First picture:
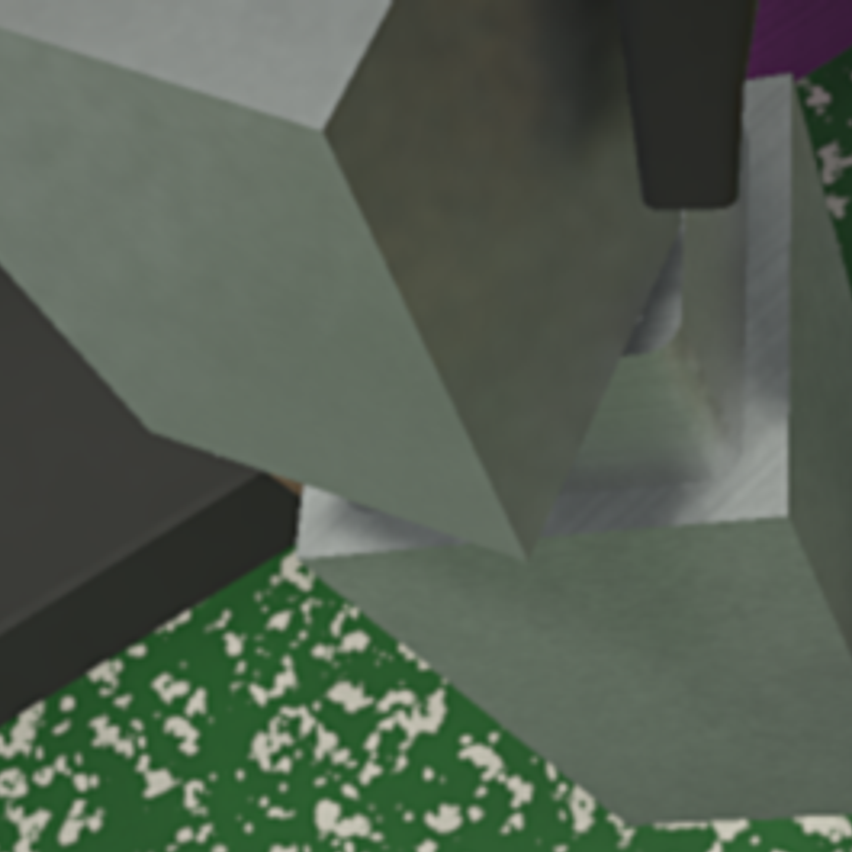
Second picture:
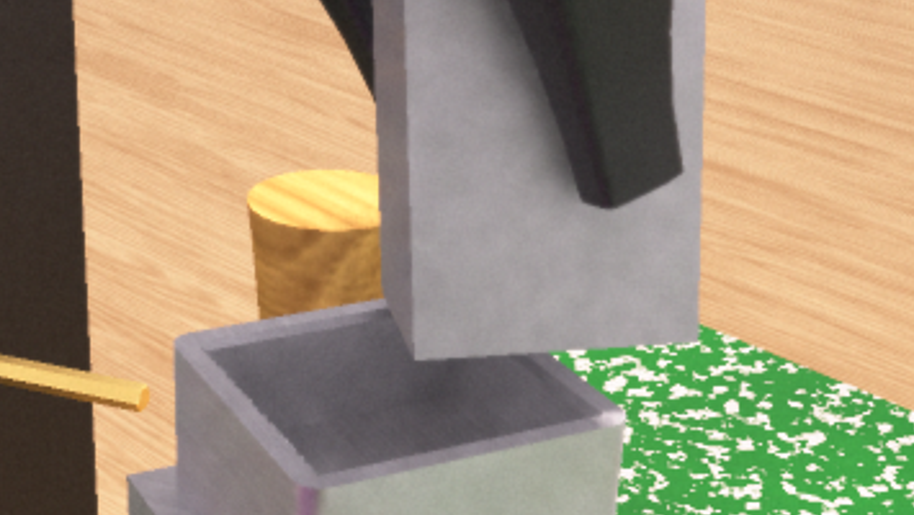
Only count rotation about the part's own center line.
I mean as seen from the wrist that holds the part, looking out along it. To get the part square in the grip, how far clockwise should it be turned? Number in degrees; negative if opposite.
-20

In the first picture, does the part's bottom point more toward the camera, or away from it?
away

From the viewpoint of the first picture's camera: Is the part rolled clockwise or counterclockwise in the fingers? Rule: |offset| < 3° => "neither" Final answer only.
clockwise

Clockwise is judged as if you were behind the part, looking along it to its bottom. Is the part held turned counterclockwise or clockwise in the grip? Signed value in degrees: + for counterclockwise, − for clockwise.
-20

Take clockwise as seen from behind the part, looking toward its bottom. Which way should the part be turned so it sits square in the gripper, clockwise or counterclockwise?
counterclockwise
